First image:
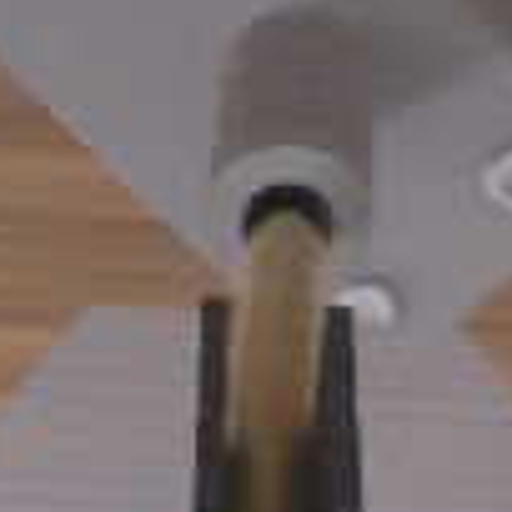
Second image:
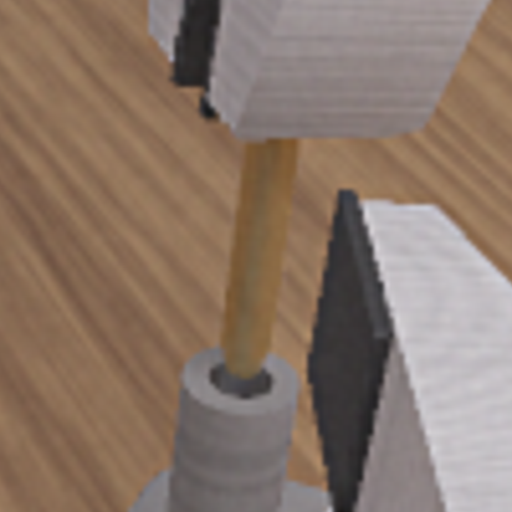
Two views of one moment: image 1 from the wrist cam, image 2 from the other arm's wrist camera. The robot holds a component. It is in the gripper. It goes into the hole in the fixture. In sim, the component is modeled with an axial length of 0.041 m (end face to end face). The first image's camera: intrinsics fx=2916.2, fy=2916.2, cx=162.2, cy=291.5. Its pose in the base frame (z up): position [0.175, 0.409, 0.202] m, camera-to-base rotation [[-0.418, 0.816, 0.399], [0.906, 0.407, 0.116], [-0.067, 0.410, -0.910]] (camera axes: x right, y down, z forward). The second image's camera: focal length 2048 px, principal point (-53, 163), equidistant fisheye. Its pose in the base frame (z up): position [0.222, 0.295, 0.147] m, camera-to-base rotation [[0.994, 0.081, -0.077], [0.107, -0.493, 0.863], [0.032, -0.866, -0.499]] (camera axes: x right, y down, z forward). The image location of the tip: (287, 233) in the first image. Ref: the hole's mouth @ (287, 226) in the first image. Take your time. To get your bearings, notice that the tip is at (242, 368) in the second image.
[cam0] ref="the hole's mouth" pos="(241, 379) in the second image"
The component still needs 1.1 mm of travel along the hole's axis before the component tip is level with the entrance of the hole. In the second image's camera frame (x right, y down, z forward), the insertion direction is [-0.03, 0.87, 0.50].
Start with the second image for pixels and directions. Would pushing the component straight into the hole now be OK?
Yes. It's lined up and straight, so guide it straight in.
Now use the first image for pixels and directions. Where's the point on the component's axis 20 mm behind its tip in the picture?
(275, 390)
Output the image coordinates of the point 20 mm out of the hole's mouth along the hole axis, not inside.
(276, 380)
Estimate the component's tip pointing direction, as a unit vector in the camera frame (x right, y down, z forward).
[0.07, -0.41, 0.91]
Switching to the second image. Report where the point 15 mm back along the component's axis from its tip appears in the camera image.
(263, 212)
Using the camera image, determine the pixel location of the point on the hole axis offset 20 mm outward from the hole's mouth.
(268, 169)
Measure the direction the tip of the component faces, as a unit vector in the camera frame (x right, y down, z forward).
[-0.03, 0.87, 0.50]
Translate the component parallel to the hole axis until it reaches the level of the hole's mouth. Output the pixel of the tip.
(241, 379)
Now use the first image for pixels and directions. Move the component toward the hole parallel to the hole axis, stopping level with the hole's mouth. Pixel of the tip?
(287, 225)
